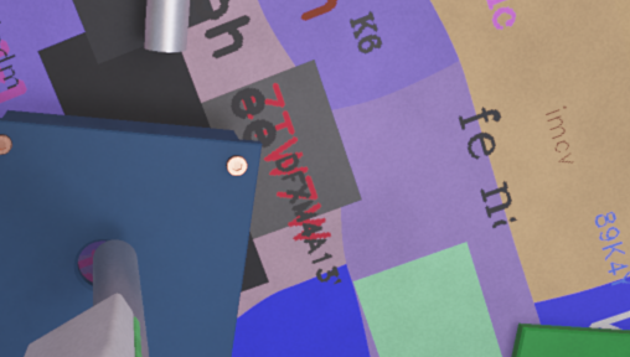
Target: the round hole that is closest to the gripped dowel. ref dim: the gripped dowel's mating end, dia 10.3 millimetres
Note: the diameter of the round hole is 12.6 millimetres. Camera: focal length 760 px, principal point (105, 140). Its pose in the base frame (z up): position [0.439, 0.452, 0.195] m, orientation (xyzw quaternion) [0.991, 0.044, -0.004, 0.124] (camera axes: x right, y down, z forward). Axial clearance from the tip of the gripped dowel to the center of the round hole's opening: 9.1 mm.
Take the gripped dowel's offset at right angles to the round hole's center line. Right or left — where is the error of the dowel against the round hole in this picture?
Right
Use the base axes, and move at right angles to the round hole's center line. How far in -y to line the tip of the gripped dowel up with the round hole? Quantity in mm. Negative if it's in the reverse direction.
+6
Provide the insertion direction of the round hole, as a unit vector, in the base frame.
[0.00, 0.00, -1.00]
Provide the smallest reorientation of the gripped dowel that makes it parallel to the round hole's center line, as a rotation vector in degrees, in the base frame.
[-3, -2, 0]
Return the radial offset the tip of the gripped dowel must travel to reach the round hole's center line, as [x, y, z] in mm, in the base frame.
[-2.5, -5.9, 0.0]
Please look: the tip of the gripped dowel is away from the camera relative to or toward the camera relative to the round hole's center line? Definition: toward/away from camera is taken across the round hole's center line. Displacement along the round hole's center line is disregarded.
Toward
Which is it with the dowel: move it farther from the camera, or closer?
Move it farther from the camera, 6 mm.
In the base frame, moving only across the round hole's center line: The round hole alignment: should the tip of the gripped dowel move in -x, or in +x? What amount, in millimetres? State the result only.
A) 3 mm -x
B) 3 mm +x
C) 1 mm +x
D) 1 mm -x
A
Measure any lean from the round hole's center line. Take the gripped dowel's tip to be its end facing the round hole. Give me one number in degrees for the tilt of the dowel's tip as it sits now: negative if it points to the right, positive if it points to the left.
+2°
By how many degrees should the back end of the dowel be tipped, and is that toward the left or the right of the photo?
2°, toward the left.
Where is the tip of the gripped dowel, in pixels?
(115, 259)
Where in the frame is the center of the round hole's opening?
(102, 266)
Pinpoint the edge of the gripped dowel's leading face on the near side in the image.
(115, 239)
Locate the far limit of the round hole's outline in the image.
(102, 289)
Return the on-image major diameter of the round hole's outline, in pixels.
51 px
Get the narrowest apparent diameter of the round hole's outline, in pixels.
47 px
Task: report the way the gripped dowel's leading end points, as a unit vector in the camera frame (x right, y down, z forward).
[-0.02, -0.30, 0.95]
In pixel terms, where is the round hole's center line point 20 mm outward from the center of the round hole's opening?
(100, 303)
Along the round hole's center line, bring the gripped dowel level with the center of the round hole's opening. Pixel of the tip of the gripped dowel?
(115, 245)
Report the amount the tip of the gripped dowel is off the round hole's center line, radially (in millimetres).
6 mm
